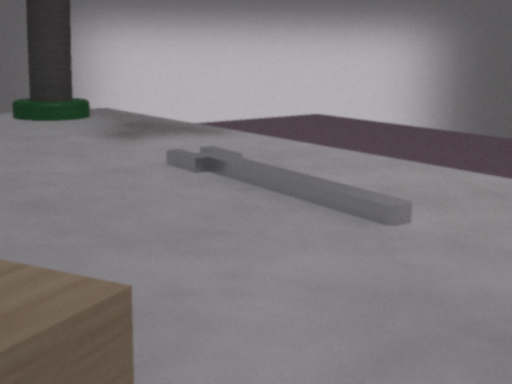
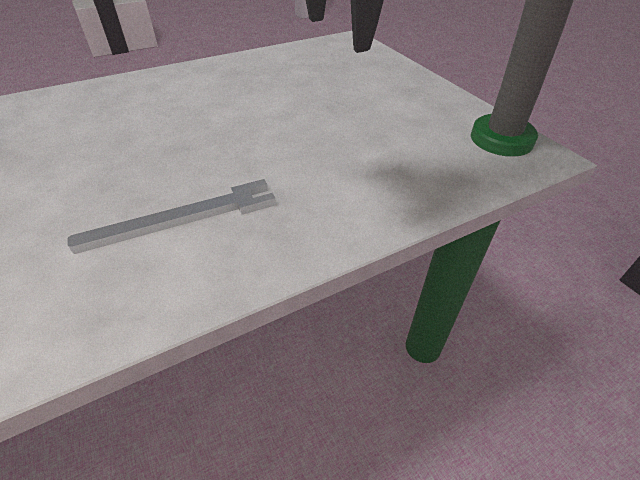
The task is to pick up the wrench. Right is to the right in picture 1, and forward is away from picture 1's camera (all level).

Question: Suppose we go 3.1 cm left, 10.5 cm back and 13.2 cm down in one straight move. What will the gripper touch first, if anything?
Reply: Nothing
